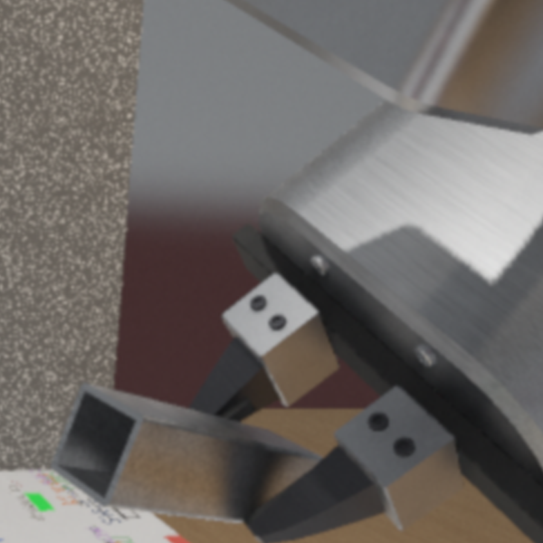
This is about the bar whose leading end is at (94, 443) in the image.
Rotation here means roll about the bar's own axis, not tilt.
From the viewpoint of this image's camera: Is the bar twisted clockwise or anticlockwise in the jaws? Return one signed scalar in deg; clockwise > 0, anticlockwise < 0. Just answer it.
-19
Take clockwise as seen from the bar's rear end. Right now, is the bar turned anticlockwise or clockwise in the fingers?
clockwise
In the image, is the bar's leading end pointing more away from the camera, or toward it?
toward
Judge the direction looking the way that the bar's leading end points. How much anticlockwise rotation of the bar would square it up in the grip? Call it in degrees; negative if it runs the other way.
19
